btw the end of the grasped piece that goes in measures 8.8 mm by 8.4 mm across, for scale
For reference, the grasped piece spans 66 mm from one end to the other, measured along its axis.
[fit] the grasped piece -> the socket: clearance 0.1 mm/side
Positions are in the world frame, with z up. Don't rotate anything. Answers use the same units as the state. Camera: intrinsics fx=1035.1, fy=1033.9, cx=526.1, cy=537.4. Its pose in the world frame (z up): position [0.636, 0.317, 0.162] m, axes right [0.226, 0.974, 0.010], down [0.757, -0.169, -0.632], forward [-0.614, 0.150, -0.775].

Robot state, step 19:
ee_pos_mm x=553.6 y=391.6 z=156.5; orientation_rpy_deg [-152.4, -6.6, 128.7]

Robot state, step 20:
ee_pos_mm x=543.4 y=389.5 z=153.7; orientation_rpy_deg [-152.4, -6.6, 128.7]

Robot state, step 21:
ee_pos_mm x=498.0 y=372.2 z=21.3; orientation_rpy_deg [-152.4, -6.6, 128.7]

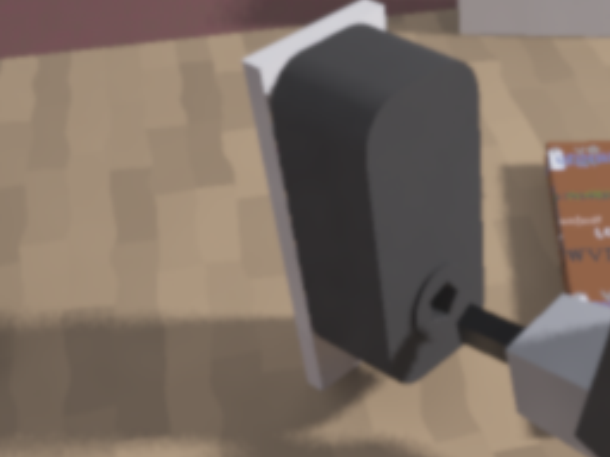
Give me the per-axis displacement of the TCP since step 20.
x=-45.4 y=-17.3 z=-132.4
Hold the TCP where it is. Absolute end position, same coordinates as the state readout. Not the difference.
x=498.0 y=372.2 z=21.3
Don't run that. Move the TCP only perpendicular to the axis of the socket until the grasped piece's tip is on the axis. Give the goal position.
x=496.8 y=373.7 z=21.2
